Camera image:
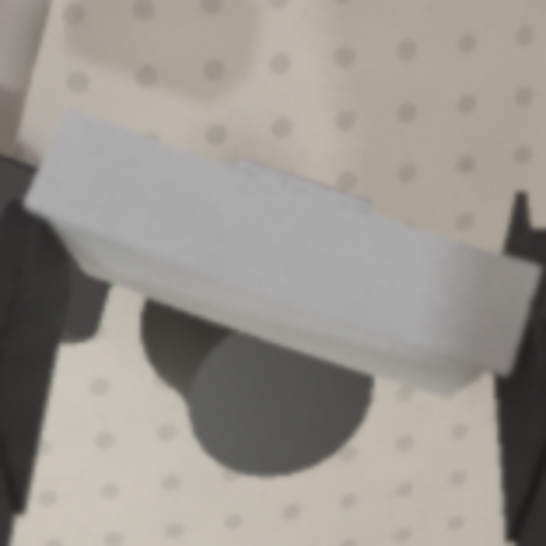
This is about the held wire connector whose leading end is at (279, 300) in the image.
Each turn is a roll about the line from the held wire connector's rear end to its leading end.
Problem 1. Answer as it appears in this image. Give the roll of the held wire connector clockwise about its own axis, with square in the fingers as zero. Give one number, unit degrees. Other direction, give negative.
16.5
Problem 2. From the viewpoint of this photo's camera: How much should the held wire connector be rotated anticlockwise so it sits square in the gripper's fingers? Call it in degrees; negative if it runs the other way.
16.5
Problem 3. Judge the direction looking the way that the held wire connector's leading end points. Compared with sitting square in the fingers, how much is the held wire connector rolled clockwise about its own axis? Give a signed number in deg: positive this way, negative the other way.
16.5
